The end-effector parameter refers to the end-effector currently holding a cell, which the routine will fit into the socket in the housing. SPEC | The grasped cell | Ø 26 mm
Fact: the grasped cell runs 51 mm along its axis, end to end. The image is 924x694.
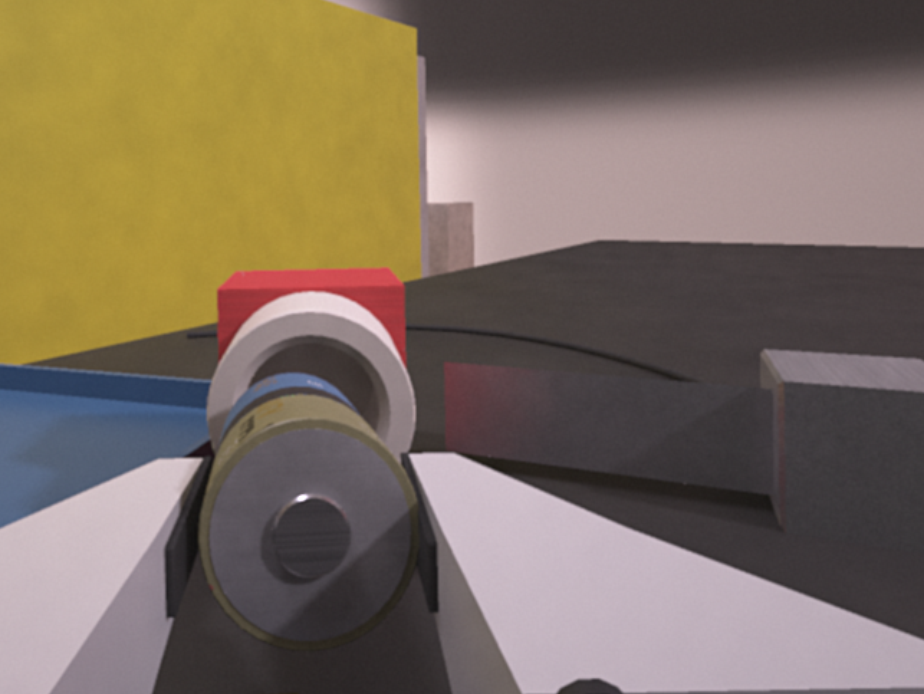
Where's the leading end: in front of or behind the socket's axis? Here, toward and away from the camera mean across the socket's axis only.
Behind
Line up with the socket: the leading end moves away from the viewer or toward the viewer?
Toward
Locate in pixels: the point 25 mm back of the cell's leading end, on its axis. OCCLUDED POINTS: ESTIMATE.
[299, 478]
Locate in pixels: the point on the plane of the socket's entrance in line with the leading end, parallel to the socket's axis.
[293, 432]
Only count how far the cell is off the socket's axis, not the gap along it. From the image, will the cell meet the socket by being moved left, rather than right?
No
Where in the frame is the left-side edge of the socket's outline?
[242, 408]
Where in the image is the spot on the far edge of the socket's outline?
[305, 482]
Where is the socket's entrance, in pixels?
[311, 414]
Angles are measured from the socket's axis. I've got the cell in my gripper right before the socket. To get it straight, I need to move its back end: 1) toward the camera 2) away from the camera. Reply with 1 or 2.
2
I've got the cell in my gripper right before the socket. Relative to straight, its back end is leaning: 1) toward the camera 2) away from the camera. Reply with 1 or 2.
1
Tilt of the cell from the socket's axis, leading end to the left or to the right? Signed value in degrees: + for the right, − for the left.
-4
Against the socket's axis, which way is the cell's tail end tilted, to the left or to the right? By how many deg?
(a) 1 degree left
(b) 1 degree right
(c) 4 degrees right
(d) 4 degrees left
c
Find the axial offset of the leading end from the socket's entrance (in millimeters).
6.3
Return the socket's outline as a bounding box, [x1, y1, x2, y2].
[242, 345, 379, 482]
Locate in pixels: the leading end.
[291, 444]
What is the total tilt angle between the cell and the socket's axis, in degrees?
10
